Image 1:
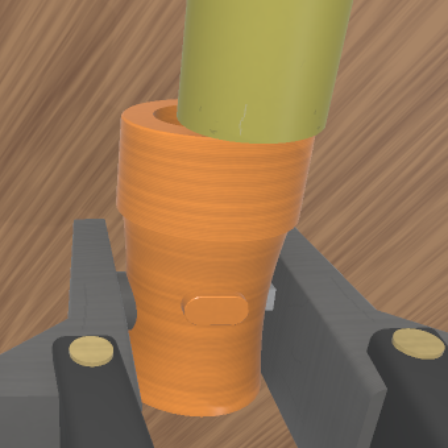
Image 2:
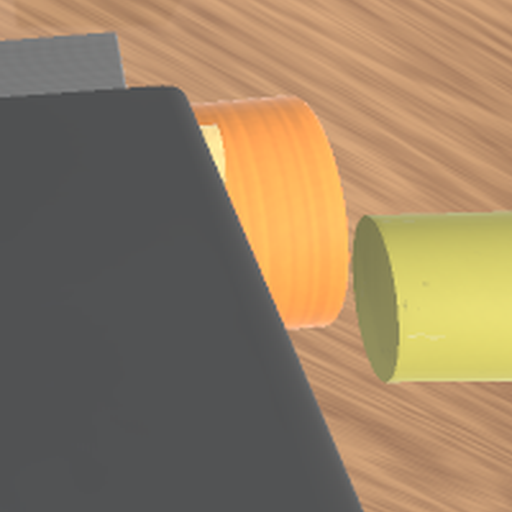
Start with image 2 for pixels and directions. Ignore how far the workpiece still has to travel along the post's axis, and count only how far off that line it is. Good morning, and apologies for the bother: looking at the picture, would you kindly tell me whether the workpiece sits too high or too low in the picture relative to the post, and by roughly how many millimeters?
Too high, by 9.0 mm

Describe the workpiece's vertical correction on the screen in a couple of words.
Move it down

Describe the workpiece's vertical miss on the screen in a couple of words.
Too far up

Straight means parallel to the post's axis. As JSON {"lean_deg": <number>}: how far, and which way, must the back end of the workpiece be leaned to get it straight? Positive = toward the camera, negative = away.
{"lean_deg": -6}

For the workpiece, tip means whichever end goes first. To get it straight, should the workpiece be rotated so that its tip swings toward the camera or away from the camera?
Toward the camera

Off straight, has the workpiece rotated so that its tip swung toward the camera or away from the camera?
Away from the camera

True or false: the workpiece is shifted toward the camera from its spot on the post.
False

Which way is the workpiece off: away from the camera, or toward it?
away

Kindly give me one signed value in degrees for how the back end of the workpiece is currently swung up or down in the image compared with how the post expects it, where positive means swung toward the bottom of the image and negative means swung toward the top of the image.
+4°
